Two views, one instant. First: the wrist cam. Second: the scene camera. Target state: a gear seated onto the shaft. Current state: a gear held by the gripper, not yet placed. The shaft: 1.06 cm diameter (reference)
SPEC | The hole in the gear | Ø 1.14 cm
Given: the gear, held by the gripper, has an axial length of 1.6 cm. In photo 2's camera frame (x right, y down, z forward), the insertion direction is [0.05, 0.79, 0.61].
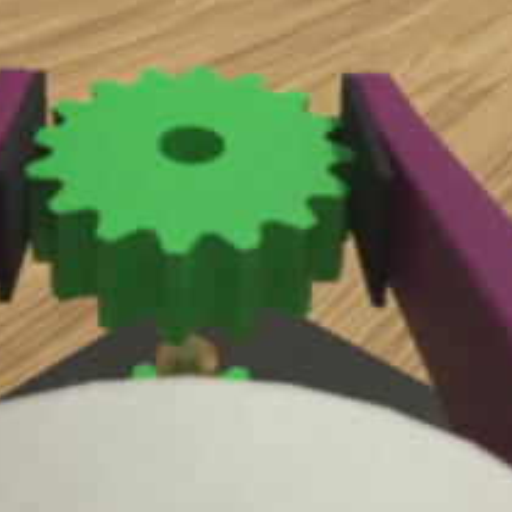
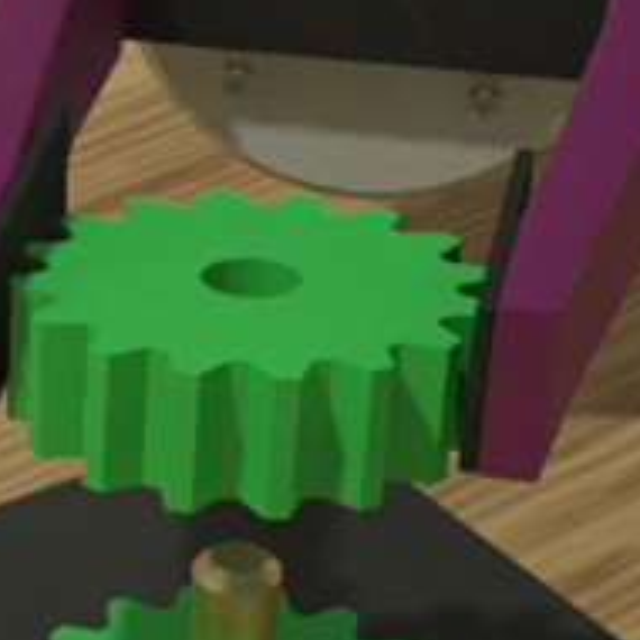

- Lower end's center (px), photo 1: [189, 226]
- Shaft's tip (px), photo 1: [187, 347]
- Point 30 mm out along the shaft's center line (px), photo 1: [188, 190]
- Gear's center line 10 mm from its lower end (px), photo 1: [190, 176]
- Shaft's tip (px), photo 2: [237, 556]
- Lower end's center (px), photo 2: [241, 410]
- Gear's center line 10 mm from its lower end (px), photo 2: [247, 329]
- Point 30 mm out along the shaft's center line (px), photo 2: [250, 340]
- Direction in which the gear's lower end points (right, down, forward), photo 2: [0.02, 0.86, 0.52]
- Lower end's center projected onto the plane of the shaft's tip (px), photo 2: [232, 566]
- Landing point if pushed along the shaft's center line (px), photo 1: [188, 339]

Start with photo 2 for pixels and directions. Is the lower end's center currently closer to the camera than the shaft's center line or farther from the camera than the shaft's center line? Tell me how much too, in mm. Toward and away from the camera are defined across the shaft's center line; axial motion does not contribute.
2 mm closer

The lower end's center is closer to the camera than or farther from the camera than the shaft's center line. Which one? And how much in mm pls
2 mm closer

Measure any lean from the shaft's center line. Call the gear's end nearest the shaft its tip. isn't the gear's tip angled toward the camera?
yes

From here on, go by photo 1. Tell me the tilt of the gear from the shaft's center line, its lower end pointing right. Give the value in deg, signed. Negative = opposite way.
0
